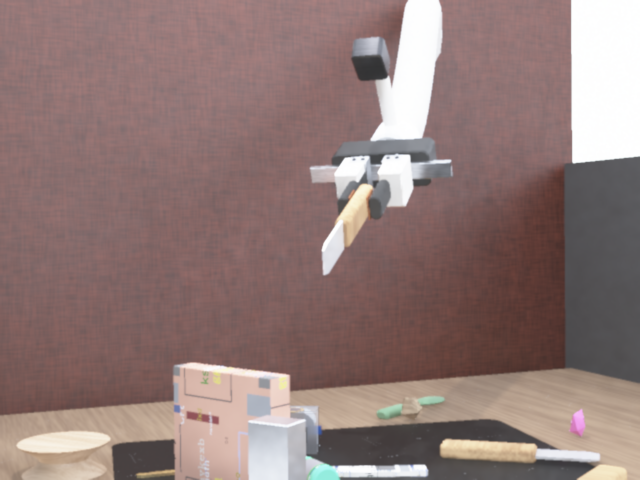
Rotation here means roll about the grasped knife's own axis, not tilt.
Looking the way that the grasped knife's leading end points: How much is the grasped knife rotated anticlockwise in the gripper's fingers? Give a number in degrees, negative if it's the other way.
5.3

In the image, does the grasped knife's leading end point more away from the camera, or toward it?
toward

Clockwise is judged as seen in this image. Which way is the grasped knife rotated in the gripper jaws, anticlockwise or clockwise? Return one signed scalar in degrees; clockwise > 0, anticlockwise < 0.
5.3

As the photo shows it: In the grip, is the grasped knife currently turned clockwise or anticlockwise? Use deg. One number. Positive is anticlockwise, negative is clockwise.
-5.3

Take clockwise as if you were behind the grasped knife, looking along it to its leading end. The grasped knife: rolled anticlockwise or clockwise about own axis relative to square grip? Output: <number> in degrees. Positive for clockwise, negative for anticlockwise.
-5.3
